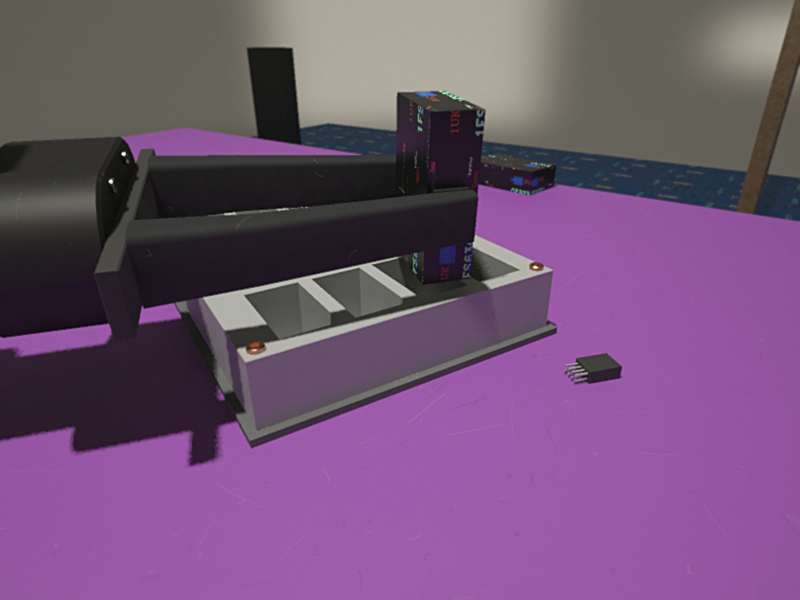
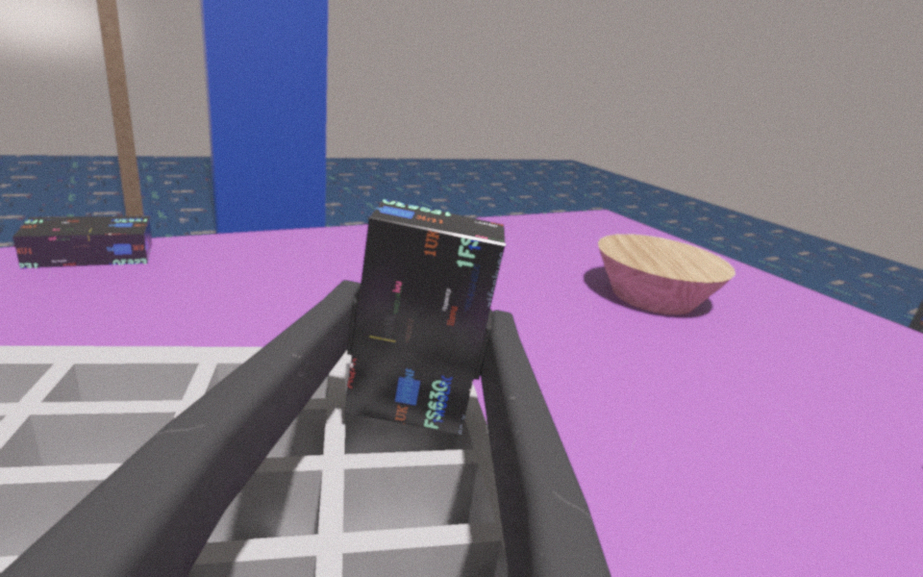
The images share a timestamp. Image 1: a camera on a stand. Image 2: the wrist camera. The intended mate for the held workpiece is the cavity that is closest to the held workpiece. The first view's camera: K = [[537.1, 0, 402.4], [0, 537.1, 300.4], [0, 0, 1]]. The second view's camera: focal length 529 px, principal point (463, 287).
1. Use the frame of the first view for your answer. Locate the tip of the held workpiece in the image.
(430, 261)
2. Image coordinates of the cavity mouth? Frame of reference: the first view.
(417, 274)
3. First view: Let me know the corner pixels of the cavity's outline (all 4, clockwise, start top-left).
(371, 264), (414, 254), (468, 285), (421, 298)
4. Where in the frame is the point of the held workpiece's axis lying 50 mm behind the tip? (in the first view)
(435, 152)
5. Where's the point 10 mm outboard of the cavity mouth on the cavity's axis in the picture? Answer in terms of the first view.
(417, 254)
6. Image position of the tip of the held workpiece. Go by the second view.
(407, 405)
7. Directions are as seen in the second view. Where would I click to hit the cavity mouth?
(407, 428)
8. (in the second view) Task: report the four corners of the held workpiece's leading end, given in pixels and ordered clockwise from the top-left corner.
(358, 378), (464, 399), (460, 435), (344, 413)
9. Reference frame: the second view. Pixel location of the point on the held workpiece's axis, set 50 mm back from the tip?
(429, 280)
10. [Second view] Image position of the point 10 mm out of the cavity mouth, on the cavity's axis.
(409, 405)
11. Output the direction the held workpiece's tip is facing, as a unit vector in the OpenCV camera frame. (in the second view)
[-0.19, 0.90, 0.39]
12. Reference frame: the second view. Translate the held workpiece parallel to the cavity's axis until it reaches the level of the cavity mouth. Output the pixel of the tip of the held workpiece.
(406, 416)
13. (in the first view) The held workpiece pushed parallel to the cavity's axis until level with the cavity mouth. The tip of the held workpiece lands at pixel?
(429, 271)
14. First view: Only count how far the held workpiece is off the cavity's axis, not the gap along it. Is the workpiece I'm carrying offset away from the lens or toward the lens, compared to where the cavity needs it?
It's offset away from the lens.
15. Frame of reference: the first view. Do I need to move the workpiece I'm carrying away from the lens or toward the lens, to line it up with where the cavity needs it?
I need to move it toward the lens.
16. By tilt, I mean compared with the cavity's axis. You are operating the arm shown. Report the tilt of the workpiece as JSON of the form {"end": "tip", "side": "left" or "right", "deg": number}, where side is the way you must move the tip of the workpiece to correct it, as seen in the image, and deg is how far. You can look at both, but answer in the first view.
{"end": "tip", "side": "right", "deg": 2}
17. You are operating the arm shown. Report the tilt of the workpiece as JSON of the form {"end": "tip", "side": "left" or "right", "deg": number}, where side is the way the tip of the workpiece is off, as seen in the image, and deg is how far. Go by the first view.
{"end": "tip", "side": "left", "deg": 2}
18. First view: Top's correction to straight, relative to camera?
4° away from the camera.
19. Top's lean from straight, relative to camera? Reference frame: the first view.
4° toward the camera.
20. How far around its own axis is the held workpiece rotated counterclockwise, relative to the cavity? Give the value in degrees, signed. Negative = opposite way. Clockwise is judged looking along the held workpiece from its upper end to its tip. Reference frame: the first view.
-14
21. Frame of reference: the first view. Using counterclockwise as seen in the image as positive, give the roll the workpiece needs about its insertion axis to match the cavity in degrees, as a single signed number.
14
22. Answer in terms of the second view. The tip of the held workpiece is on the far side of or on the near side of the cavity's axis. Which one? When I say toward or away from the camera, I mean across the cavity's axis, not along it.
far side
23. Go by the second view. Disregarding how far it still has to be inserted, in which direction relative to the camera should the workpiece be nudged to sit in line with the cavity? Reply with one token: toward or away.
toward
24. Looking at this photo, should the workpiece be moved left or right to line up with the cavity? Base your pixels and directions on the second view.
It should be moved right.
